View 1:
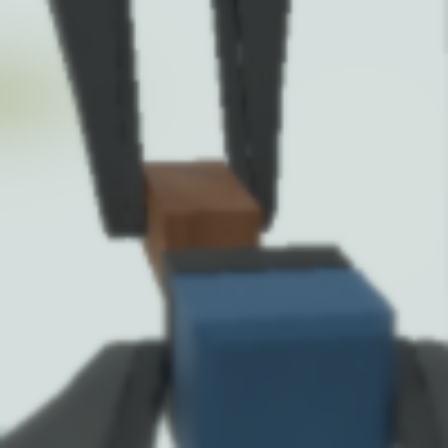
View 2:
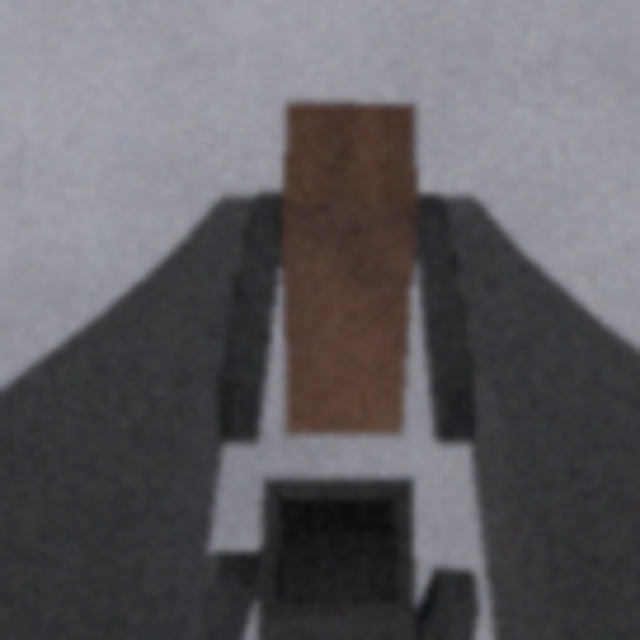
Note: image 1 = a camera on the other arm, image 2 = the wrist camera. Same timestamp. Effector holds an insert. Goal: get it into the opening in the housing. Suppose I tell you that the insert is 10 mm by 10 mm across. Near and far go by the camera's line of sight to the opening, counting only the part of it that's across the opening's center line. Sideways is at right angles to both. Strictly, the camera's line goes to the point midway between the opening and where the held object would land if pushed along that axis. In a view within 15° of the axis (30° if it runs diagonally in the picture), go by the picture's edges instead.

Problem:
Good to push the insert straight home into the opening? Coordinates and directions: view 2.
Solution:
Yes. It's lined up and straight, so push it straight in.
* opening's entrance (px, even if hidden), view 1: [249, 330]
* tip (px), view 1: [213, 258]
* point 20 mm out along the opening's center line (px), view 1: [218, 274]
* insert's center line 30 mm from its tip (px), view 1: [181, 201]
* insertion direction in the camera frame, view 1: [0.22, 0.19, -0.96]
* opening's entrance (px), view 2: [337, 544]
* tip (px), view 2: [344, 385]
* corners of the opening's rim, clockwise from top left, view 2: [283, 494], [393, 494], [394, 596], [279, 597]
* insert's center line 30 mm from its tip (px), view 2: [350, 151]
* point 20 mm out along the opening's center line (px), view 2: [338, 429]
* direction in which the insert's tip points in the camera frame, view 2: [-0.05, 0.73, 0.68]
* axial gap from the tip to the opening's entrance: 26.7 mm
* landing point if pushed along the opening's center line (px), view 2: [342, 544]
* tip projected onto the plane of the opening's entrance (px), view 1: [254, 329]
